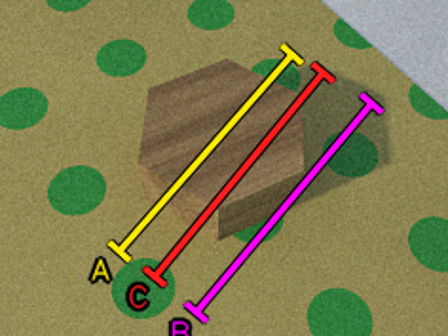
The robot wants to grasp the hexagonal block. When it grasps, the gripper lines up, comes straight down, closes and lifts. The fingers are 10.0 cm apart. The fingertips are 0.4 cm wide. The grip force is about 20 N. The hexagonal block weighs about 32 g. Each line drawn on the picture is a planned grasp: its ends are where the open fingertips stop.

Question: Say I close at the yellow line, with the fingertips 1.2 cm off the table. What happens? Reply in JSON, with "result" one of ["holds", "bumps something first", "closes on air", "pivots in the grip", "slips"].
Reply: {"result": "holds"}
